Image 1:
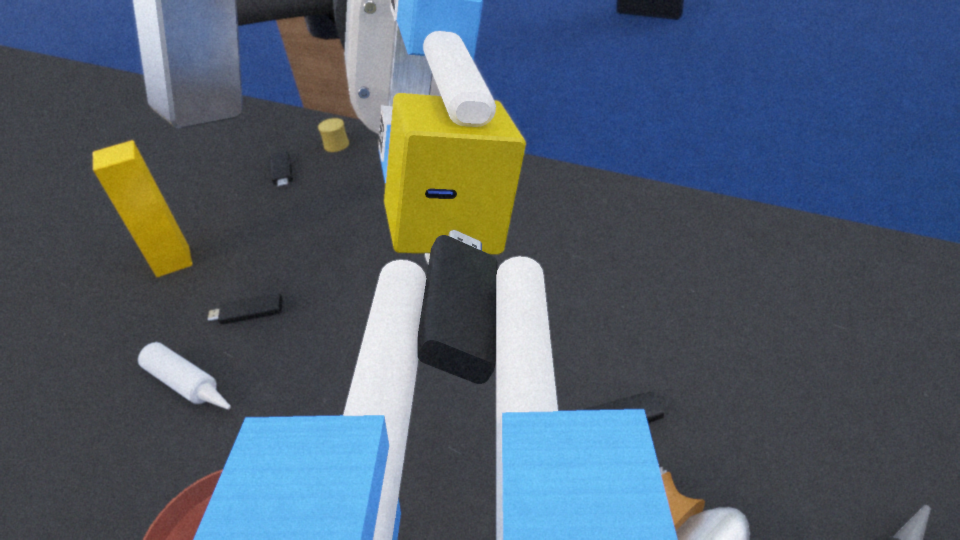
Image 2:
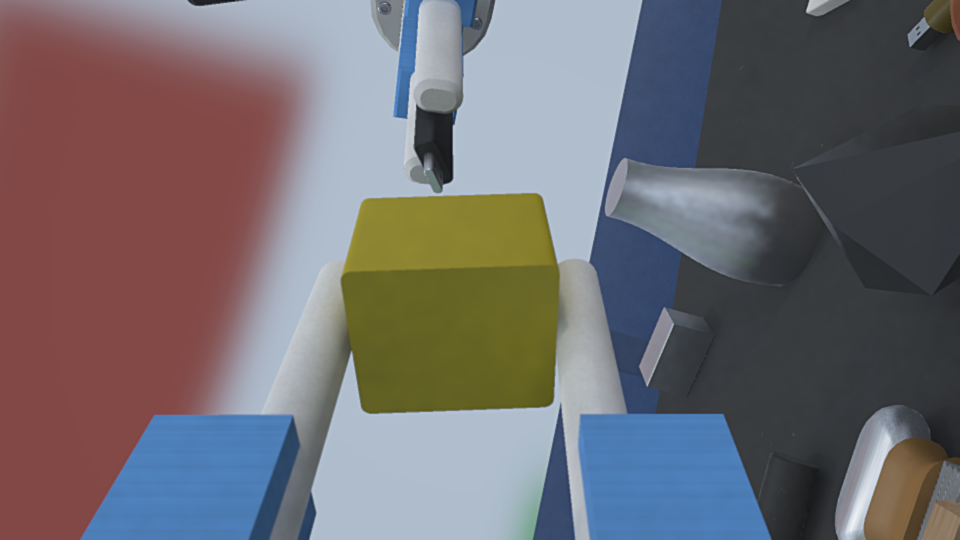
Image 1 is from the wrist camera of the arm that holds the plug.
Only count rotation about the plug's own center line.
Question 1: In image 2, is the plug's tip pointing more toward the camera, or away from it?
toward
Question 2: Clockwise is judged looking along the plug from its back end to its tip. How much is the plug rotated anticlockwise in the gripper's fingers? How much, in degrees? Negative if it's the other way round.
-30
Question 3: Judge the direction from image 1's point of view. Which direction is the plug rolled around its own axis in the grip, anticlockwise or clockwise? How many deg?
30° clockwise
